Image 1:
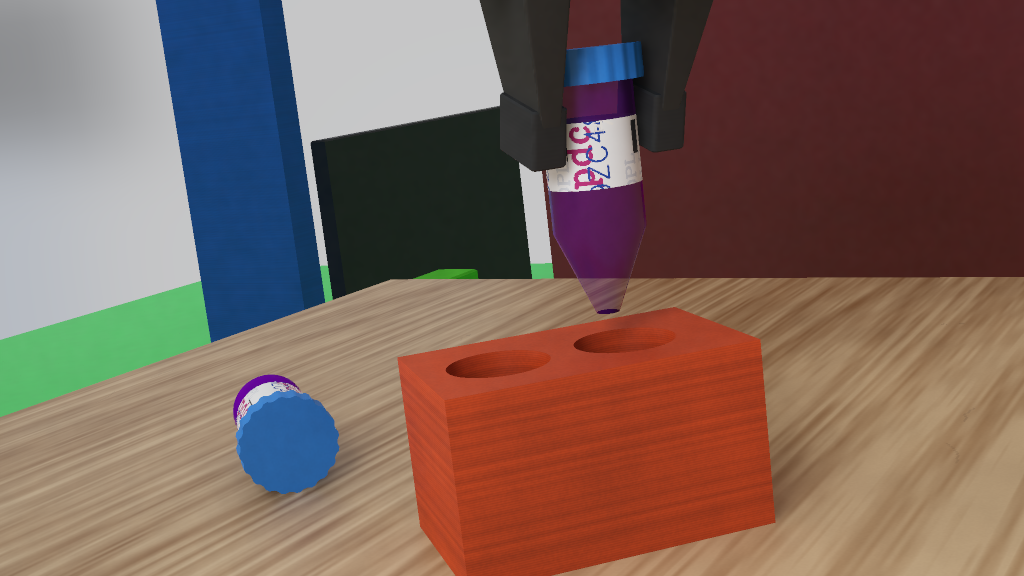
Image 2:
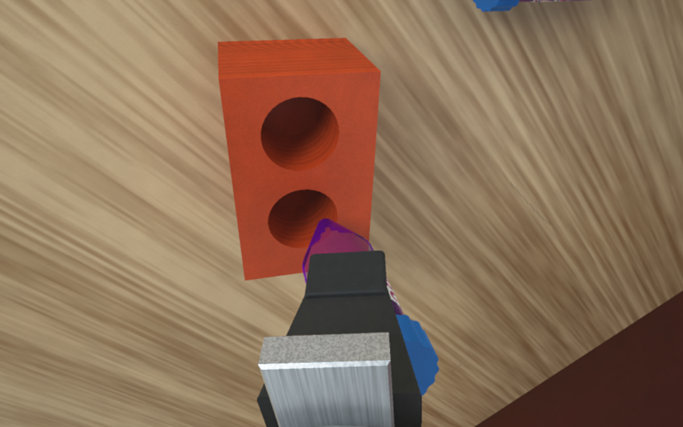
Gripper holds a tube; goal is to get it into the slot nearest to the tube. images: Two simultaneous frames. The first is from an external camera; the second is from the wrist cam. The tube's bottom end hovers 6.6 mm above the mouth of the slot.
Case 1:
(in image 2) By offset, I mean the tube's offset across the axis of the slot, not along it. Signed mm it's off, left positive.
-7.4 mm

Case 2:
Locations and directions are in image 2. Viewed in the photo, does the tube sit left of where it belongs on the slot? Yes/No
No
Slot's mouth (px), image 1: [624, 339]
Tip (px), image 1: [608, 311]
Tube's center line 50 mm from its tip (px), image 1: [588, 122]
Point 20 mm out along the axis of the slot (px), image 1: [617, 264]
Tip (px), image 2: [325, 225]
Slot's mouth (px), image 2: [303, 219]
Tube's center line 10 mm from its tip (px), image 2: [331, 241]
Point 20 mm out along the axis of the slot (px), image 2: [312, 251]
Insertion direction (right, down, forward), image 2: [-0.23, -0.54, 0.81]
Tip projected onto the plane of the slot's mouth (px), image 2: [322, 215]
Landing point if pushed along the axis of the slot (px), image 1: [610, 335]

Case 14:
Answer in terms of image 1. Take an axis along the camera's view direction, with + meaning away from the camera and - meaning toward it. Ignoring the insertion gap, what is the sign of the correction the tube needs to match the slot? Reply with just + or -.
-

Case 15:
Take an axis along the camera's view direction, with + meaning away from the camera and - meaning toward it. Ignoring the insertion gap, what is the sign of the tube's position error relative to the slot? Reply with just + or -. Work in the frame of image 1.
+
